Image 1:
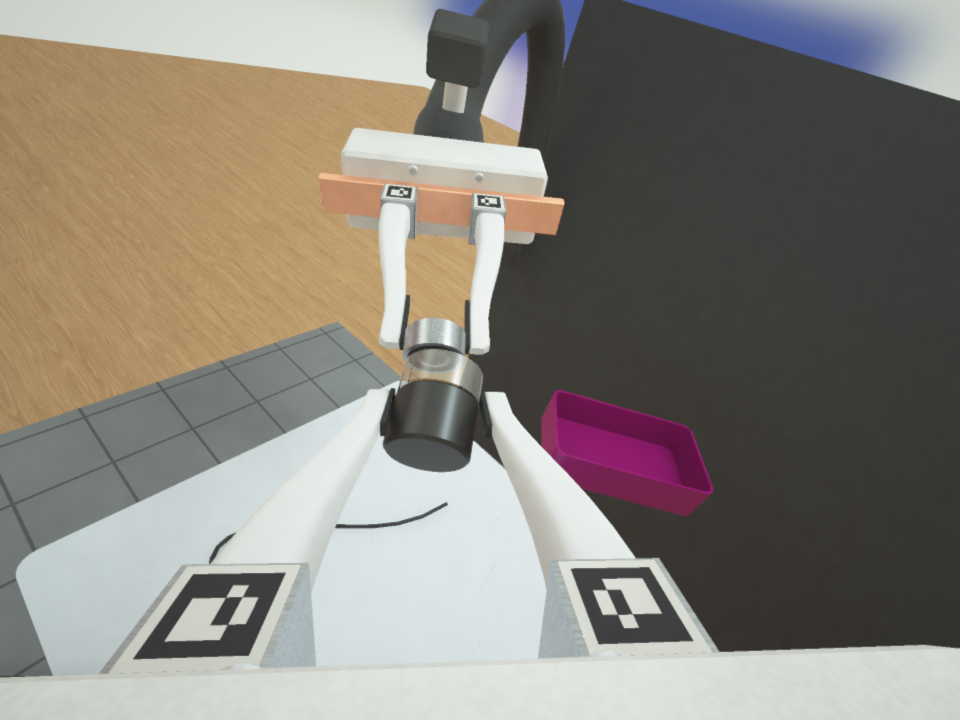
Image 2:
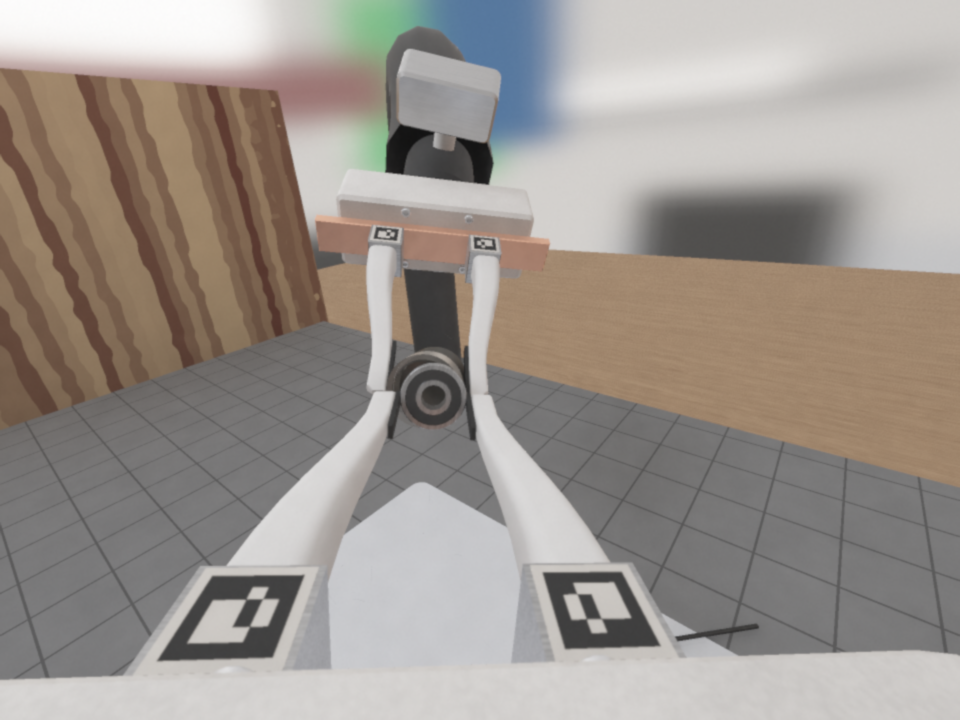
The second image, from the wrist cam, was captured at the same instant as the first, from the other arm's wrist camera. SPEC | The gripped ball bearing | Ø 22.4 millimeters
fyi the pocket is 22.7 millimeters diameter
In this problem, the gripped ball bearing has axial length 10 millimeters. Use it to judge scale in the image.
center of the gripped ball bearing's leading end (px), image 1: (433, 359)
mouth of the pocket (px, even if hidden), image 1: (443, 372)
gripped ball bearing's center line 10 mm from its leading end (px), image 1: (435, 335)
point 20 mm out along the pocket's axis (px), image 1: (453, 329)
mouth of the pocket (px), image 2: (423, 391)
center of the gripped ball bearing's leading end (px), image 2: (433, 393)
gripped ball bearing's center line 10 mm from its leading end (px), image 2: (433, 397)
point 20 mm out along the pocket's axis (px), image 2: (413, 403)
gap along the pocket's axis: 4.7 mm
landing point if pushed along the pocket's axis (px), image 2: (435, 391)
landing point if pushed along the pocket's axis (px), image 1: (431, 370)

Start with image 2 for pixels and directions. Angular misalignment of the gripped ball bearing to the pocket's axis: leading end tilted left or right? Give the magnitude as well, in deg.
8° left

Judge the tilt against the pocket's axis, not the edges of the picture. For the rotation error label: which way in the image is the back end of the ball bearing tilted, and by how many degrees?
Right, 8°
